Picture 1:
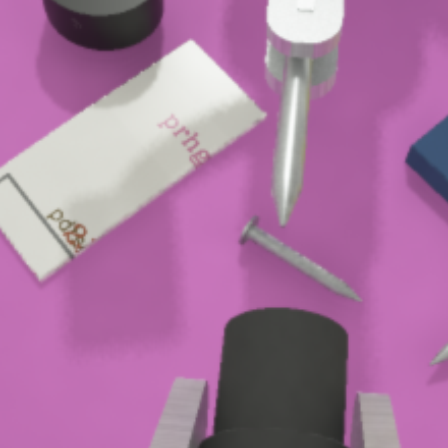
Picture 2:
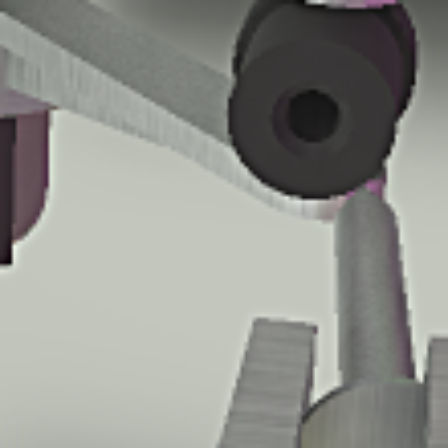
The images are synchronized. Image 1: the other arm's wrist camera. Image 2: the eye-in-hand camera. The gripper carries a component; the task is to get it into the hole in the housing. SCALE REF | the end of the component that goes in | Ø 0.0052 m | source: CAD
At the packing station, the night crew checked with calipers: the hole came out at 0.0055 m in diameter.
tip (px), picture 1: [282, 226]
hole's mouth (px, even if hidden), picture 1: [286, 336]
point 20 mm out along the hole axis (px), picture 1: [295, 214]
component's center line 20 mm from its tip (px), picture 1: [291, 133]
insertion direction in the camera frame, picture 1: [-0.05, 0.79, -0.61]
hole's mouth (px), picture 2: [311, 120]
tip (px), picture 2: [362, 189]
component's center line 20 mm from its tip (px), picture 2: [370, 288]
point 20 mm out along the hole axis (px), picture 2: [294, 195]
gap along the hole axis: 21.7 mm
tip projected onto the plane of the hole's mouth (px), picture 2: [373, 109]
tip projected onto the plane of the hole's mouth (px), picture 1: [271, 353]

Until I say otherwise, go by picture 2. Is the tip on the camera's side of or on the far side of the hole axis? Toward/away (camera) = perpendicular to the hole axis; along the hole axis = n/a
camera's side

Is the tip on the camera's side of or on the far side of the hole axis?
camera's side

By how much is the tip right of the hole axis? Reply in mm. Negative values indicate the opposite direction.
5.8

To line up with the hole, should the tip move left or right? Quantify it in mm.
5.8 mm left

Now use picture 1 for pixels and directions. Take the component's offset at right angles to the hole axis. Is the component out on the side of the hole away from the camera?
Yes

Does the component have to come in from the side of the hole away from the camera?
Yes
